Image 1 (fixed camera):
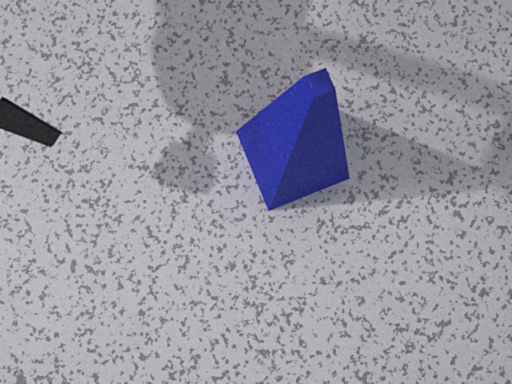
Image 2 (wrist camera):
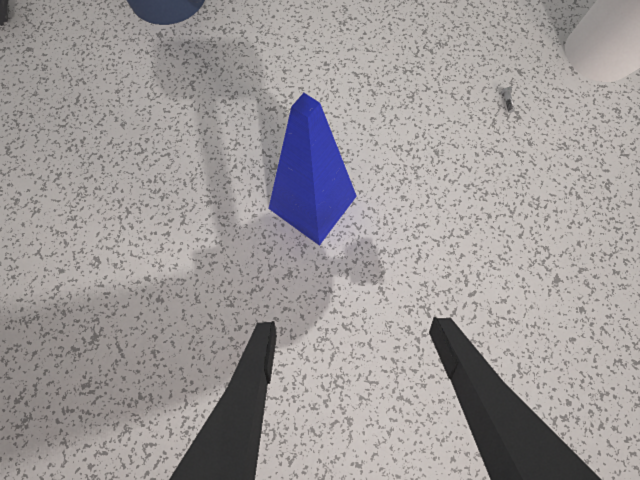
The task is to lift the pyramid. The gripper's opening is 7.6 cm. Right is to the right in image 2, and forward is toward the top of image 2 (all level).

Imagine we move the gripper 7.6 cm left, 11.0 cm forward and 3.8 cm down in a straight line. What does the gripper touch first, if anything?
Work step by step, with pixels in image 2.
Path of the gripper's tip: (353, 326) to (236, 159)
Height above the table: 7.0 cm to 3.2 cm
After 9.1 cm, a finger hits the pyramid at (327, 194).
Answer: The pyramid
